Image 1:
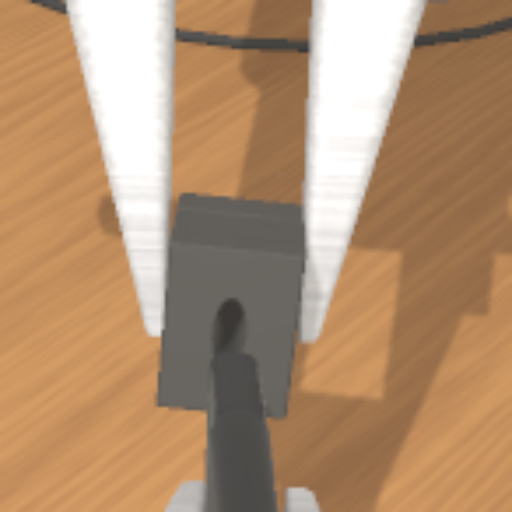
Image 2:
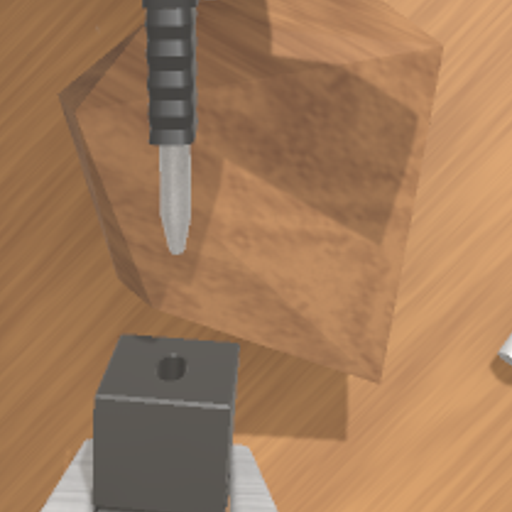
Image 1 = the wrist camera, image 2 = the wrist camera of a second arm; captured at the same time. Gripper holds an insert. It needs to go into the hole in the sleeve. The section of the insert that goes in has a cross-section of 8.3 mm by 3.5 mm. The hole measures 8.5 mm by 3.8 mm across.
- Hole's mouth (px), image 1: [229, 333]
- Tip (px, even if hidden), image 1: [225, 379]
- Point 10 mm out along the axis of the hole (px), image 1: [226, 363]
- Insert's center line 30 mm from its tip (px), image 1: [238, 497]
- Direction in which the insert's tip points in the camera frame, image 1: [-0.04, -0.43, 0.90]
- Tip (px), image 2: [177, 249]
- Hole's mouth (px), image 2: [171, 366]
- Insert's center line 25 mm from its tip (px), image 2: [172, 26]
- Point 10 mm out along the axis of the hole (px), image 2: [175, 290]
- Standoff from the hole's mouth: 15.0 mm
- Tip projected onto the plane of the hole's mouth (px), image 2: [171, 366]
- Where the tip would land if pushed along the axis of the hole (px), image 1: [229, 334]
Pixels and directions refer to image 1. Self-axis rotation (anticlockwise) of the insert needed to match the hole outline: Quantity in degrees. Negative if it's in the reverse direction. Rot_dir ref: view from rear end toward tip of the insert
-3
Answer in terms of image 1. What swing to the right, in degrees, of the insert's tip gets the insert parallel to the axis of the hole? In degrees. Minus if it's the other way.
4
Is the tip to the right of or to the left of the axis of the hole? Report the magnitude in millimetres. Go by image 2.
0.0 mm
